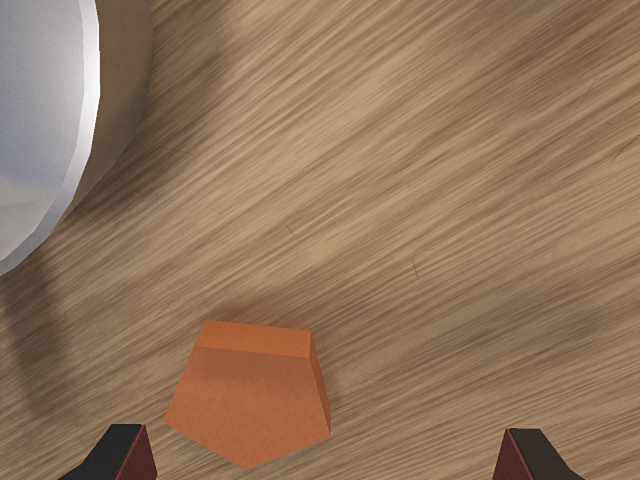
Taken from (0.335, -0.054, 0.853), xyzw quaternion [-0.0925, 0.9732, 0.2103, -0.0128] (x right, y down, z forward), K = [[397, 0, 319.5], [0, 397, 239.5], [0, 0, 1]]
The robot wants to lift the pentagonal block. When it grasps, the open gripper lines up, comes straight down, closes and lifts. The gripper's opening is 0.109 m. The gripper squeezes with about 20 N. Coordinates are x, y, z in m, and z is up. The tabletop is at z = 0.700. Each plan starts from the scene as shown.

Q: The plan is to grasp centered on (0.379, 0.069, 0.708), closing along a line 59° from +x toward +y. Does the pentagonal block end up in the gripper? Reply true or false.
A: false

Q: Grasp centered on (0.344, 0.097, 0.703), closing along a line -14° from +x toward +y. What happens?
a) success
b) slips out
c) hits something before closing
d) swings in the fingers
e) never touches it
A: a

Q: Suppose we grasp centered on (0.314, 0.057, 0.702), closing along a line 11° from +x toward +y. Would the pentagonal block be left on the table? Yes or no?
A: Yes

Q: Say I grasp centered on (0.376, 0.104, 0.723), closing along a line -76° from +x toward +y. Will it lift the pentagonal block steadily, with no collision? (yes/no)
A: no

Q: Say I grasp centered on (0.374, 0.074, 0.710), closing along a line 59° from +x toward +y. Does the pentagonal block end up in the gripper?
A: No.

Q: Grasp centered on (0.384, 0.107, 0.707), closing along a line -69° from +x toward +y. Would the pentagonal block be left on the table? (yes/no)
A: yes

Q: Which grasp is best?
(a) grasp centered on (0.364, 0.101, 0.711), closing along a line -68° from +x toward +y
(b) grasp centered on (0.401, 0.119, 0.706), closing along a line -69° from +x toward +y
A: (a)

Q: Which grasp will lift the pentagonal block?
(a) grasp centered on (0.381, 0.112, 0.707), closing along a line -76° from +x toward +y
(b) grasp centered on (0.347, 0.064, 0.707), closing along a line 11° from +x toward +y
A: (b)

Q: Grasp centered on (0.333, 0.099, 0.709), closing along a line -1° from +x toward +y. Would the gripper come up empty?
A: No.

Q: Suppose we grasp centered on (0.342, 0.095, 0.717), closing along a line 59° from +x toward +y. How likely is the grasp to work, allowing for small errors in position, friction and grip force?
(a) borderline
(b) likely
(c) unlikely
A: a
